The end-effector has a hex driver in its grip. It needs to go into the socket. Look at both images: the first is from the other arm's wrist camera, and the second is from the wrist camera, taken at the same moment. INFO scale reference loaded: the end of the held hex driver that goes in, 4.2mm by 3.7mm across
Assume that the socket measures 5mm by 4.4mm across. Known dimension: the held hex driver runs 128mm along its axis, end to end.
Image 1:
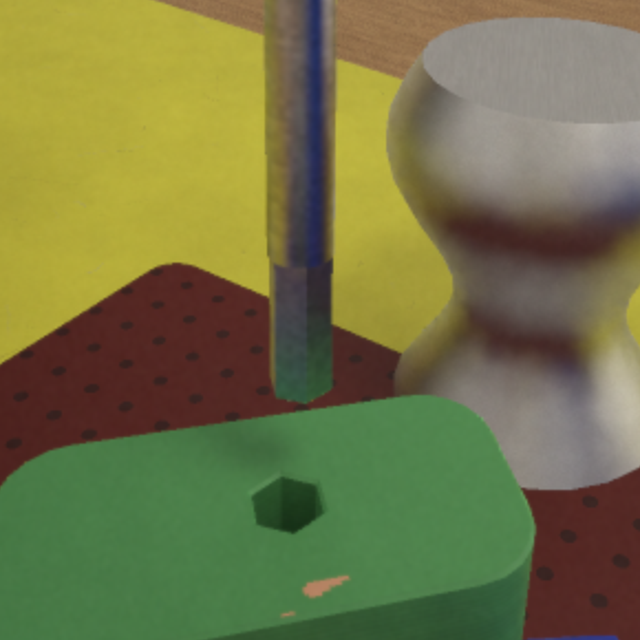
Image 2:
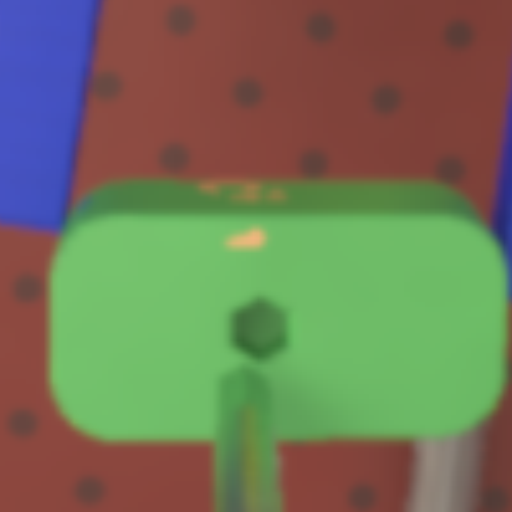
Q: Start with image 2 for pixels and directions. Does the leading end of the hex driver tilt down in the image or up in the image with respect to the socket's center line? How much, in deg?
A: Up, 3.8°
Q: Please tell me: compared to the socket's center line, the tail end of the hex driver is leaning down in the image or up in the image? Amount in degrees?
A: Down, 3.8°
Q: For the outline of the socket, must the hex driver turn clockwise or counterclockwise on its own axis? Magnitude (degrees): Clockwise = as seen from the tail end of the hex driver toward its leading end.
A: Counterclockwise, 0.3°
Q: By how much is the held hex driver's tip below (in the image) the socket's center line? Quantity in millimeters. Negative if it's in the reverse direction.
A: +2.9
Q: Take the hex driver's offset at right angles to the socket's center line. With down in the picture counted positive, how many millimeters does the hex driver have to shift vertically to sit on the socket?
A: -2.9 mm
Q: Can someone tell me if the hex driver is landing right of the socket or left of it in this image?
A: It's landing left of it.
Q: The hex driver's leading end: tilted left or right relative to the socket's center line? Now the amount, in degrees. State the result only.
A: Right, 0.3°
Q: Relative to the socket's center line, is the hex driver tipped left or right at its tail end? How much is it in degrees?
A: Left, 0.3°
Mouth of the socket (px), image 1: (287, 501)
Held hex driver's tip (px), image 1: (300, 386)
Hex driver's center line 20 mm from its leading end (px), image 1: (300, 102)
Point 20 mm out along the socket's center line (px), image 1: (287, 238)
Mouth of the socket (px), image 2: (261, 330)
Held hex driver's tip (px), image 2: (243, 390)
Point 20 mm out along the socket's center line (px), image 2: (267, 395)
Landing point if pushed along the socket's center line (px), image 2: (242, 368)
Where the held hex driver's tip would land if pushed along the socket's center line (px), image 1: (300, 466)
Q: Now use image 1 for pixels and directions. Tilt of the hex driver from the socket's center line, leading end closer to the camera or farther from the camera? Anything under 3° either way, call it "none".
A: Closer
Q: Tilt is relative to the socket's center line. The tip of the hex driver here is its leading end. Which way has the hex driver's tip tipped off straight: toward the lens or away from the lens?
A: Toward the lens, by 3.8°.
